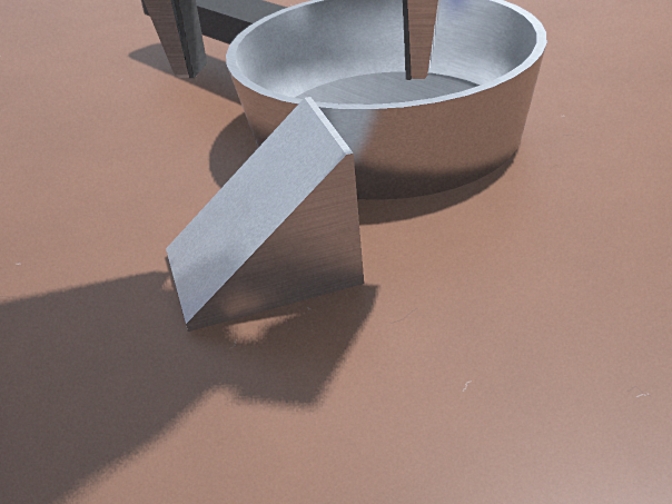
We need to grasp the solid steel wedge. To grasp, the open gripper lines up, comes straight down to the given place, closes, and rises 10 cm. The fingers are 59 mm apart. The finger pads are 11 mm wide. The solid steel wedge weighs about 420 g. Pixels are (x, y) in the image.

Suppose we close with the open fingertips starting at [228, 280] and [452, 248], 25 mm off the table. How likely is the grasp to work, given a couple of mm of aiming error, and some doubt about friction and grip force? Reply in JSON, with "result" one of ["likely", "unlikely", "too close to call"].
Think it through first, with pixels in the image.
Way in: clear.
Between the pads: nothing. They close 13 mm to the side of it.
Answer: {"result": "unlikely"}
